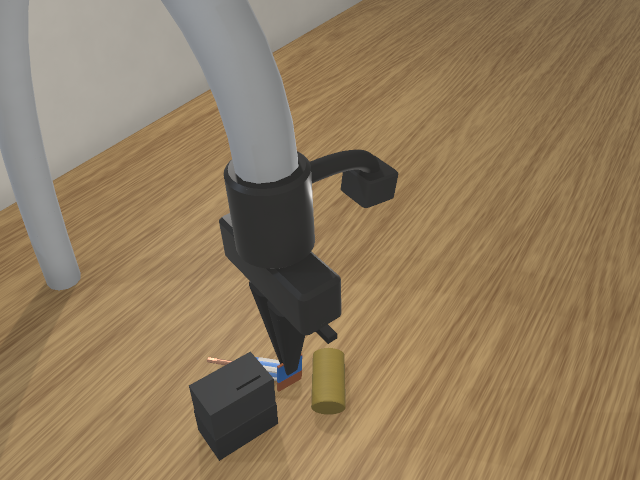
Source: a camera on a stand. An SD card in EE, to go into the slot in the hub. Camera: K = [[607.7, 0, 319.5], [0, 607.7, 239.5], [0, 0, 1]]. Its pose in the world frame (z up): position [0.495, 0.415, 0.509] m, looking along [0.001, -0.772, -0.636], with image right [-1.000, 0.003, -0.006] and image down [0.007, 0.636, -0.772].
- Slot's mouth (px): [248, 382]
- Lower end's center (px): [289, 384]
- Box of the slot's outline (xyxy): [235, 374, 261, 390]
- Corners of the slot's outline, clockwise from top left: [235, 388], [259, 374], [261, 376], [237, 390]
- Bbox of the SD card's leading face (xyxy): [277, 377, 301, 392]
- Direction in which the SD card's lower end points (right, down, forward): [-0.04, 0.78, 0.62]
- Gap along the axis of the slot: 12.8 mm
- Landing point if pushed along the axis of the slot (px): [290, 393]
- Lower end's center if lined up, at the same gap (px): [247, 373]
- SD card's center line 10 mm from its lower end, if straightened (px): [289, 377]
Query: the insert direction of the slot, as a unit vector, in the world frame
[0.00, 0.00, -1.00]
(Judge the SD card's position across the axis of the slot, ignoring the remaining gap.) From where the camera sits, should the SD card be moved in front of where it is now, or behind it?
behind
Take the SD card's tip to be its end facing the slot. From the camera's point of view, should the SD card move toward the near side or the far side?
Toward the far side.
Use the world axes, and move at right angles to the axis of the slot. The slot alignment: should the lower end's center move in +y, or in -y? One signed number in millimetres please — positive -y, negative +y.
12.1
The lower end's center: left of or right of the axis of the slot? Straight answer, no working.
Right
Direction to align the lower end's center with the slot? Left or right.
Left
